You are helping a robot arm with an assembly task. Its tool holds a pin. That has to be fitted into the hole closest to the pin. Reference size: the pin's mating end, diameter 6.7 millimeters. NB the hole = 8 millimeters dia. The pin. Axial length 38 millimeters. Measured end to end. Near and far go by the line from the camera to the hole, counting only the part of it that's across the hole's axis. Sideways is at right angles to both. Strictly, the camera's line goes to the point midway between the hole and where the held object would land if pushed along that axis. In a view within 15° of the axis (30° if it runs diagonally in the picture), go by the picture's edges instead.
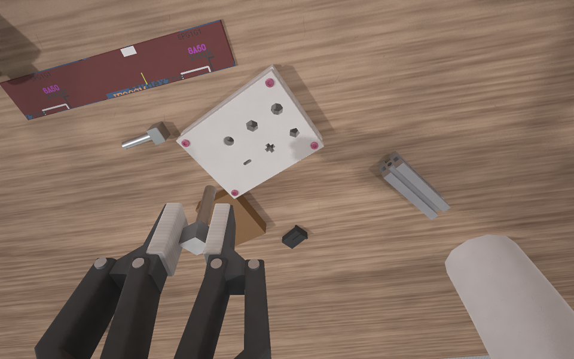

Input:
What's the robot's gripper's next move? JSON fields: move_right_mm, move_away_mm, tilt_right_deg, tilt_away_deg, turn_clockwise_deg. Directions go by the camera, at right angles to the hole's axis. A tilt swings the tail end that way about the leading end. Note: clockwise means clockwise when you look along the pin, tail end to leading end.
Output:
{"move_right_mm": 0.3, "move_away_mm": 2.6, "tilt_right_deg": -5, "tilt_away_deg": -10, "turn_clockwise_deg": 0}
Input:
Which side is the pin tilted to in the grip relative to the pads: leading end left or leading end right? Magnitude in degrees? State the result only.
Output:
0°
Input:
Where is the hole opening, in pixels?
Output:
(228, 141)
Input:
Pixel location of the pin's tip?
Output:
(210, 189)
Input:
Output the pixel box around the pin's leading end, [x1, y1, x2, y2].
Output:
[204, 185, 216, 193]
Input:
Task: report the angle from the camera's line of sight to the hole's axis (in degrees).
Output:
29°
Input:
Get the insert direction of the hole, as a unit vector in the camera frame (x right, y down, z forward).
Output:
[0.00, -0.56, 0.83]
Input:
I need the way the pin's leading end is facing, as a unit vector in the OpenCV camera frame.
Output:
[0.00, -0.71, 0.70]
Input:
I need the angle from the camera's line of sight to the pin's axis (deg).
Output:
49°
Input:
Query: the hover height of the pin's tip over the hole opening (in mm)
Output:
66 mm
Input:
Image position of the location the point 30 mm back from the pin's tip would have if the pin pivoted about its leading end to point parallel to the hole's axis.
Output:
(197, 225)
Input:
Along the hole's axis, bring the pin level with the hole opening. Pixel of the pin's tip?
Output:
(229, 138)
